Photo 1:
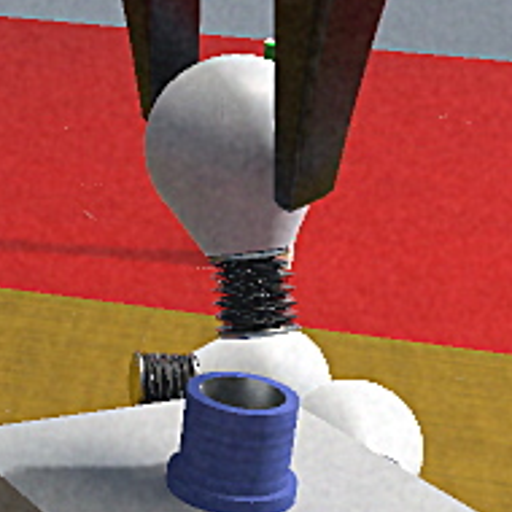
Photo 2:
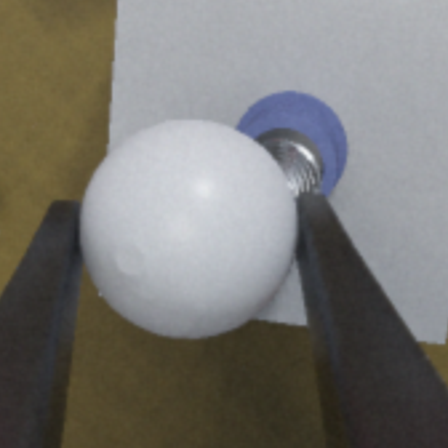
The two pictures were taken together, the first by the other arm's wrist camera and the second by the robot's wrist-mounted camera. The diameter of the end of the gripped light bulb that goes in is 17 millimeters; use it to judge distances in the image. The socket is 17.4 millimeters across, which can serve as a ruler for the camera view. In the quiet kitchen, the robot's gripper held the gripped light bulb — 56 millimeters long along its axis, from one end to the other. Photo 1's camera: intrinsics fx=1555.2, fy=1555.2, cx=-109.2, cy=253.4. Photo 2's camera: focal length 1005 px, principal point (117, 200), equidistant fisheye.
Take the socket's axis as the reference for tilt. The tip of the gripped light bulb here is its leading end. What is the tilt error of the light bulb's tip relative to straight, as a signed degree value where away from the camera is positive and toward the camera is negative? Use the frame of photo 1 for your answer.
-14°

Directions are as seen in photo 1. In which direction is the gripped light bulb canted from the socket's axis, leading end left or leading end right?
right

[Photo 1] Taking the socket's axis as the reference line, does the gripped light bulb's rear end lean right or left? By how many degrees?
left, 14 degrees

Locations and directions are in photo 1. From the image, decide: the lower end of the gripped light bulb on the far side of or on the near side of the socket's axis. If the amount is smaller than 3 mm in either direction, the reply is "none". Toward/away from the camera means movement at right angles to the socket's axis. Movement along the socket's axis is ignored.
none

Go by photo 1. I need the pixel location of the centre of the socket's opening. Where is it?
(243, 392)

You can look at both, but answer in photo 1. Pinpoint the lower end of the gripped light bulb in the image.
(258, 334)

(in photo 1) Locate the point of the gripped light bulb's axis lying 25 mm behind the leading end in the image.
(243, 211)

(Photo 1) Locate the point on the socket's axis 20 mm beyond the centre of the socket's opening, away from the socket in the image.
(255, 300)

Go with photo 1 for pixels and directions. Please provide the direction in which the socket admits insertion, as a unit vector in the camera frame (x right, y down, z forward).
[-0.06, 0.95, 0.31]

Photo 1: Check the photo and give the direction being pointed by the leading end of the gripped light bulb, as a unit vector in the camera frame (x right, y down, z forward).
[0.13, 0.99, 0.01]

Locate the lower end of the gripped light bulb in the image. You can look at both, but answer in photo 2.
(285, 179)

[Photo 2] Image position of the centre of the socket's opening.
(282, 168)

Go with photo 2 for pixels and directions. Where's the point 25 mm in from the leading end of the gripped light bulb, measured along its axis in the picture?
(226, 209)

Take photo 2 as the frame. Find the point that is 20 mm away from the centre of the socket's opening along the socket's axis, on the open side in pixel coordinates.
(274, 190)

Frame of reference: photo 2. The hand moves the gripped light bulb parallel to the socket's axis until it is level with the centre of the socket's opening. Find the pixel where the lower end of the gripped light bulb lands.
(289, 165)

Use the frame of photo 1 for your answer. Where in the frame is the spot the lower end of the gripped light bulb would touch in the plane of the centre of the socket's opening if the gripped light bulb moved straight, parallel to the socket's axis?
(250, 394)
